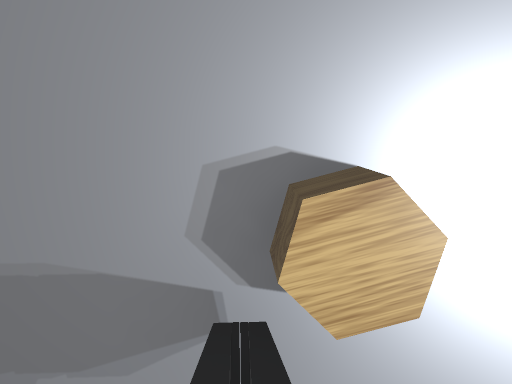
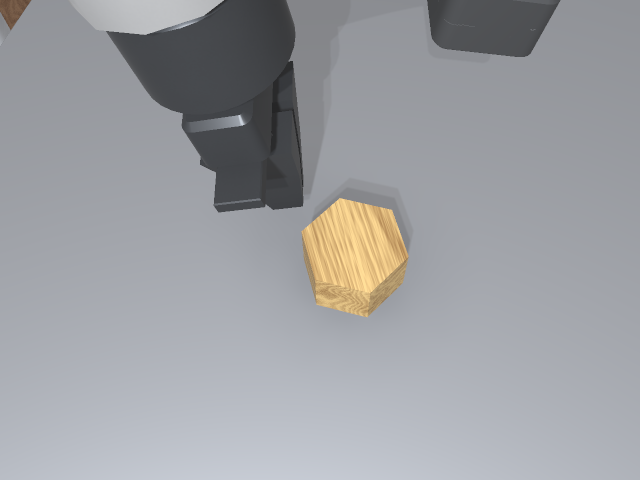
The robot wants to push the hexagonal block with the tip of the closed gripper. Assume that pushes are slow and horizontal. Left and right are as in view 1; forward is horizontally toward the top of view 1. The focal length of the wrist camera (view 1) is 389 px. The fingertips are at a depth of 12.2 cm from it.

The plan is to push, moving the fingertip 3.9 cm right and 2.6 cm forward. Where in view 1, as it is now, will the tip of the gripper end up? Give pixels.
[366, 258]

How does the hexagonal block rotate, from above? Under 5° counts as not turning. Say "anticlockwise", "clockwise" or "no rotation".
anticlockwise

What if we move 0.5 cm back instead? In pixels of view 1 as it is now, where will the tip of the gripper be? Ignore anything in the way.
[240, 354]

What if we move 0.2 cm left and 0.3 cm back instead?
[233, 347]
